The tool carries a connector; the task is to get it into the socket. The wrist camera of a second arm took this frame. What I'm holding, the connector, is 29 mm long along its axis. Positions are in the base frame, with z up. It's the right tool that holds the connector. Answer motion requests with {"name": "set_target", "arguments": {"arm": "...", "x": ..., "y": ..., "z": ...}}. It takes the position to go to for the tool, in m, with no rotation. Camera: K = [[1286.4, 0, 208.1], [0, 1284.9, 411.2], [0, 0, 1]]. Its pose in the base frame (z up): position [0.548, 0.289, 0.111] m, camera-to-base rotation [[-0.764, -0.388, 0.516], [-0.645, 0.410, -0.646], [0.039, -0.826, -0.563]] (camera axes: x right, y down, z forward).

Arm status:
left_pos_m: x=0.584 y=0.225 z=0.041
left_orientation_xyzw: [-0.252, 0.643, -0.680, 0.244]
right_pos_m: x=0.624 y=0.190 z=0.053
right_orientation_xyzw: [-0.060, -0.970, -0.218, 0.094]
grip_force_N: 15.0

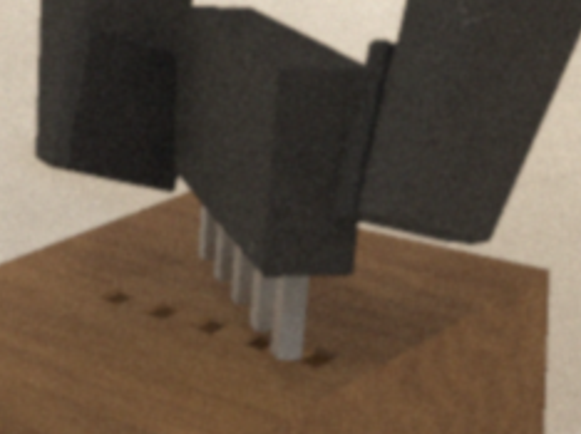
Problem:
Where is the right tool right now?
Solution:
x=0.624 y=0.190 z=0.053
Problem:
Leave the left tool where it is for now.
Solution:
{"name": "set_target", "arguments": {"arm": "left", "x": 0.584, "y": 0.225, "z": 0.041}}
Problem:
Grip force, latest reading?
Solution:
15.0 N
